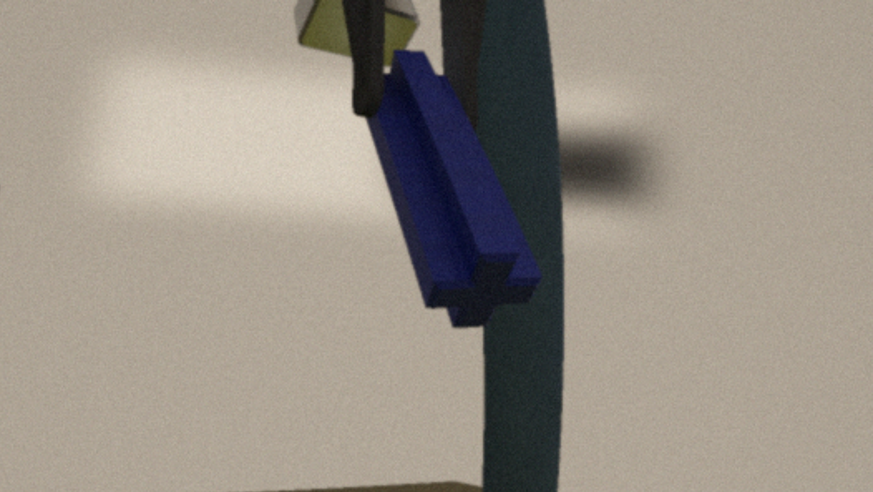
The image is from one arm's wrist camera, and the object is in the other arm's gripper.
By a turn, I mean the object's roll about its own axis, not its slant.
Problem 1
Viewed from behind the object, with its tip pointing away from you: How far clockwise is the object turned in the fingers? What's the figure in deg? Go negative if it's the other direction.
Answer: 16

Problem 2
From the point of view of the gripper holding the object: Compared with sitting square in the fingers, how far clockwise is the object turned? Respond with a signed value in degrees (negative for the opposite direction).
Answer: 16
